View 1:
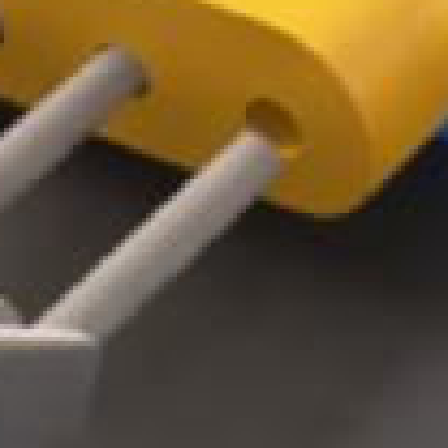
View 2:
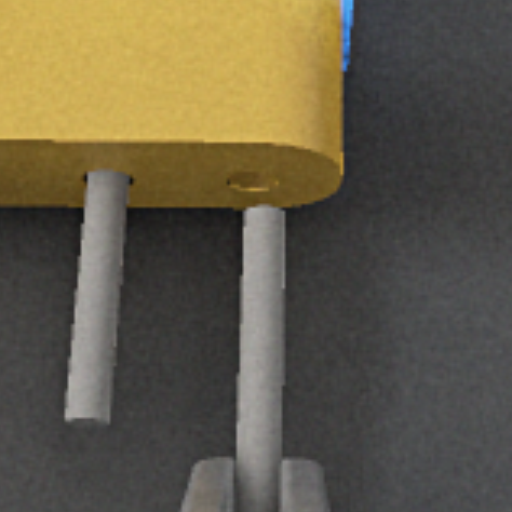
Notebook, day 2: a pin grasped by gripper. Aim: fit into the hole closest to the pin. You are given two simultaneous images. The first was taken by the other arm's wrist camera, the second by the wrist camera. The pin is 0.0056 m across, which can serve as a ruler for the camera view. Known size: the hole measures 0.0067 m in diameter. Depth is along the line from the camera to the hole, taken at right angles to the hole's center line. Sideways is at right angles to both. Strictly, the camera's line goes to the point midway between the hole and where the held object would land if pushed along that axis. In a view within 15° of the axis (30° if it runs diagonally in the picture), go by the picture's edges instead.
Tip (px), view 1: (260, 156)
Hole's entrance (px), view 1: (273, 126)
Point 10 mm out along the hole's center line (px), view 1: (214, 181)
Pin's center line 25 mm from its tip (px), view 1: (103, 301)
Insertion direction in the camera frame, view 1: [0.53, -0.57, 0.62]
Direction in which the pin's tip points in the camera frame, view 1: [0.53, -0.57, 0.62]
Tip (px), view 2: (264, 213)
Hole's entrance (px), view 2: (252, 181)
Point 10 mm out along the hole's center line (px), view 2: (250, 251)
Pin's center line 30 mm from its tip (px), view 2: (259, 440)
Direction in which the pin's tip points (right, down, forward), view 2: [0.00, -0.89, 0.46]
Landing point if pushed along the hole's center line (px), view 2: (265, 181)
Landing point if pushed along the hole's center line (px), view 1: (287, 130)
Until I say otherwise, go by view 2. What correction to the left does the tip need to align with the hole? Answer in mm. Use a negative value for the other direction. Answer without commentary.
1.8
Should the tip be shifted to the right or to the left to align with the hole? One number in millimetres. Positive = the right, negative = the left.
-1.8
